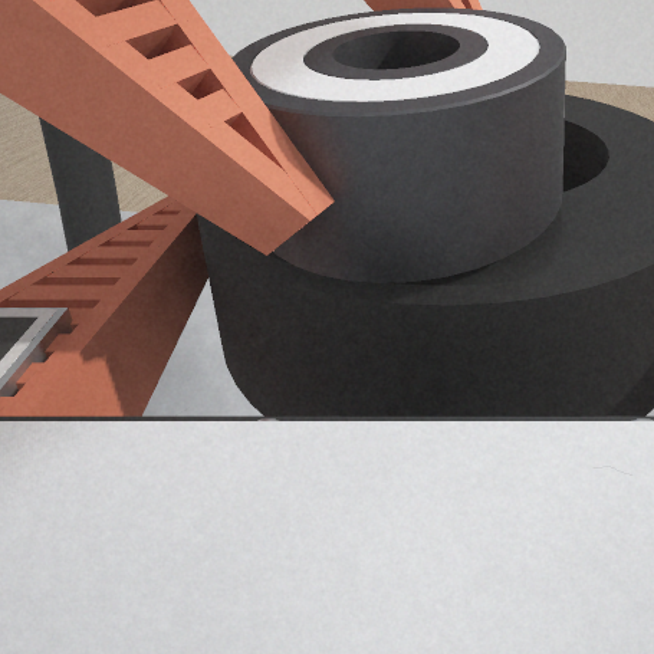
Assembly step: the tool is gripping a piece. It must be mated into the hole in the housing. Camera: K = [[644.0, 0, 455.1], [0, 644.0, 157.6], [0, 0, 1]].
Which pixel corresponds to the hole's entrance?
[482, 147]
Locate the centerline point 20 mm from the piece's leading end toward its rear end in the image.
[397, 55]
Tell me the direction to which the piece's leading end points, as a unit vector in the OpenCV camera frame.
[0.05, 0.89, 0.45]
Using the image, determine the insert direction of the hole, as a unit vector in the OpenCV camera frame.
[0.02, 0.92, 0.38]
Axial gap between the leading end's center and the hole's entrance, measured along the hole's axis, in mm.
3.1 mm
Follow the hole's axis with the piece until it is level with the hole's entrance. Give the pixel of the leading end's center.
[410, 208]
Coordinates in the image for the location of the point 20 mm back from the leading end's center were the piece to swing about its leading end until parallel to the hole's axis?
[403, 52]
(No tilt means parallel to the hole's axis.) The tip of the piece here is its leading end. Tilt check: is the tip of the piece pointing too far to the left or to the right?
right
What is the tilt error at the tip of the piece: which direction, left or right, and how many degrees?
Right, 2°
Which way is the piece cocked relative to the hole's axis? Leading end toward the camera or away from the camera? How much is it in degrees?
away, 4°
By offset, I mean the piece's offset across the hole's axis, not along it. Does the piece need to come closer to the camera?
No.
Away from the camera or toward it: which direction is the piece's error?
Toward the camera.
